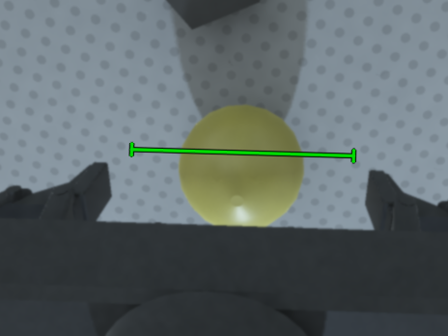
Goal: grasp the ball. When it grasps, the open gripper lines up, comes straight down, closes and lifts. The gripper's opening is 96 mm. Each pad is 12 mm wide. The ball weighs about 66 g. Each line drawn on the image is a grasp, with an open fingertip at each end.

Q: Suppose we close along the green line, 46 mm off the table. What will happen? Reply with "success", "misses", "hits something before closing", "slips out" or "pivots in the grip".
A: slips out
